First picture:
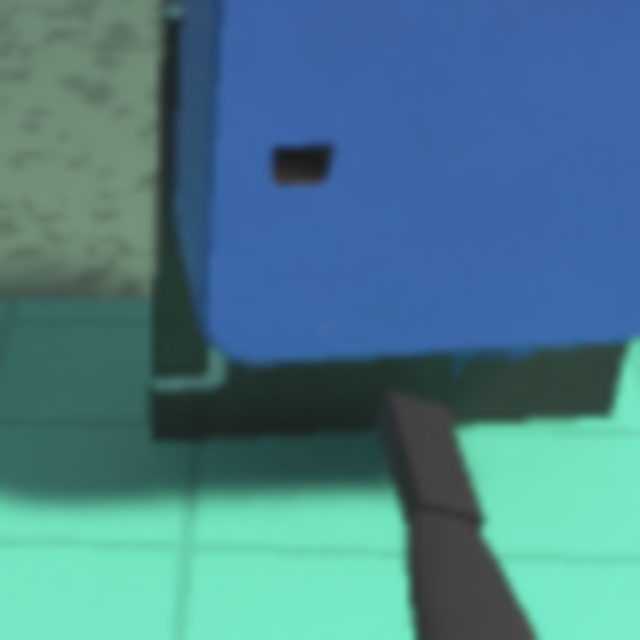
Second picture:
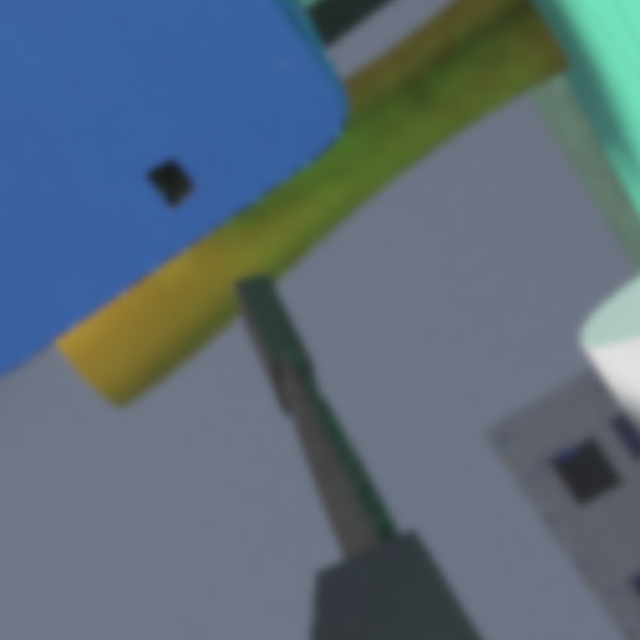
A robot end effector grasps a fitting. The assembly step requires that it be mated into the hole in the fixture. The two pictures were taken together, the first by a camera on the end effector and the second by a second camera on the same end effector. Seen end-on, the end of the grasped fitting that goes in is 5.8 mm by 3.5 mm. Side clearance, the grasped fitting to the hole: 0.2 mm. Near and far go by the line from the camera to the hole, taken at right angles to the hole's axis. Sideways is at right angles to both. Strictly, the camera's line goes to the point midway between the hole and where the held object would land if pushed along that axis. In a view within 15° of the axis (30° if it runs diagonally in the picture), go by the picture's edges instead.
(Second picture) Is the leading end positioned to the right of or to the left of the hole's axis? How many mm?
4.7 mm right
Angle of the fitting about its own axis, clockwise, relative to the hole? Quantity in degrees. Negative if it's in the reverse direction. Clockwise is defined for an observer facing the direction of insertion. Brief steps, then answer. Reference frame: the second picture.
Across its leading end, its midline runs from (238, 303) to (274, 291)
Matched to the hole, that would run from (241, 308) to (272, 286)
So it's rolled about 20° clockwise
Answer: 20
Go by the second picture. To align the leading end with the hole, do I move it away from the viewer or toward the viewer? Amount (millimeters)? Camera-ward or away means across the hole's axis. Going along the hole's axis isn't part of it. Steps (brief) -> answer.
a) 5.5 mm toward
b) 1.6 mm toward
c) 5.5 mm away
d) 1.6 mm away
The second picture: leading end at (256, 297), hole at (172, 182)
The first picture: leading end at (409, 416), hole at (301, 165)
Let g be the gap along the axis, d the offset away from the second picture's camera, and s the offset to the right in the second picture
s ≈ 4.7 mm
In the second picture it looks 13.2 mm out along the axis: 0.48 g + 0.88 d - 0.02 s = 13.2
In the first picture it looks 22.1 mm out along the axis: 0.41 g - 0.61 d + 0.68 s = 22.1
Solving: g = 37.9 mm, d = -5.5 mm
Answer: c
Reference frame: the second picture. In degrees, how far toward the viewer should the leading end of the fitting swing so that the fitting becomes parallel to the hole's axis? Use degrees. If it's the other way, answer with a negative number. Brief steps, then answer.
Leading end at (256, 297)
30 mm back along its center line: (340, 479)
If it were straight, that would be at (320, 486)
The difference has a component of 0.4 px toward the viewer
At about 9.02 px/mm, that's 0.4 / 9.02 = 0.0 mm
Its tail end leans asin(0.0 / 30) = 0° that way
Answer: 0
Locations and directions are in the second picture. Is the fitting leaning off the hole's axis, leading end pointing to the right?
No
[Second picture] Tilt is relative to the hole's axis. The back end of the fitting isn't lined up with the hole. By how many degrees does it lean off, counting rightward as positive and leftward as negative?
+3°
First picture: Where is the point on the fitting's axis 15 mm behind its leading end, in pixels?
(442, 523)
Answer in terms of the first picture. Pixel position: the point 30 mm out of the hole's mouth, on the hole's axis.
(353, 305)
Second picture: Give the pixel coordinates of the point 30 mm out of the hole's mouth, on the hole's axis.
(210, 315)
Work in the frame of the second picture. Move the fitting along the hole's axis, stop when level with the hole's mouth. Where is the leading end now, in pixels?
(198, 126)
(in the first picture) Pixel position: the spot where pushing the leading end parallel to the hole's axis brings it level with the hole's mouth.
(335, 225)
